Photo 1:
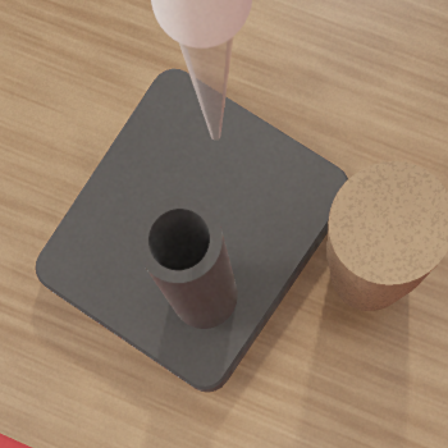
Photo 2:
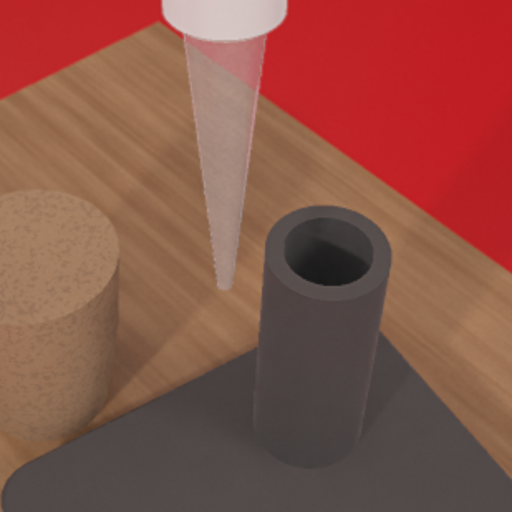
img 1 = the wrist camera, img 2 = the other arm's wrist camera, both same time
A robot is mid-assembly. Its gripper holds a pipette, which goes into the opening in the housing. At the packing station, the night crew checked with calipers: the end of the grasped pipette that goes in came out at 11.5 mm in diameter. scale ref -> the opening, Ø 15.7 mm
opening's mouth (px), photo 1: (179, 239)
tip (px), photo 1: (215, 135)
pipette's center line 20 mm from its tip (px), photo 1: (211, 91)
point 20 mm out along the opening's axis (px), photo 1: (163, 205)
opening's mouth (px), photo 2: (328, 250)
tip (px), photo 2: (224, 284)
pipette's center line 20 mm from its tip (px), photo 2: (224, 183)
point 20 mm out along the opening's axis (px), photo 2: (339, 166)
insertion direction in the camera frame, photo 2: [-0.06, 0.75, 0.66]
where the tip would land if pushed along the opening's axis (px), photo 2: (223, 320)
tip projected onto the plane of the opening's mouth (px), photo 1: (219, 154)
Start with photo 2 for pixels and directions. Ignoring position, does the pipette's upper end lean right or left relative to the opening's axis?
left
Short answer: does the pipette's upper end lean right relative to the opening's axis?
no
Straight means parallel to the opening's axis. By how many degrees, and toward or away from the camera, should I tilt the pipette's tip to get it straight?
6 degrees, away from the camera.
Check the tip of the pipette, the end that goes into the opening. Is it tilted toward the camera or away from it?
Toward the camera
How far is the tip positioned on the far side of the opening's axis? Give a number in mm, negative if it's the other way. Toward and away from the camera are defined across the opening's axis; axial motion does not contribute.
-16.9
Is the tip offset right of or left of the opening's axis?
left
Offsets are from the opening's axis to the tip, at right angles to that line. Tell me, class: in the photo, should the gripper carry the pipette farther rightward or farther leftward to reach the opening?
It should carry it farther rightward.
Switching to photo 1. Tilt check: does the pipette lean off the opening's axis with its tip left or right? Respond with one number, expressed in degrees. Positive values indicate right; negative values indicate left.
-2
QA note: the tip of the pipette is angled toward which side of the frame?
Left
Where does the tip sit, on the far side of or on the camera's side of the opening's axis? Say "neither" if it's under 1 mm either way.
far side
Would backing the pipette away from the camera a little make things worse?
Yes
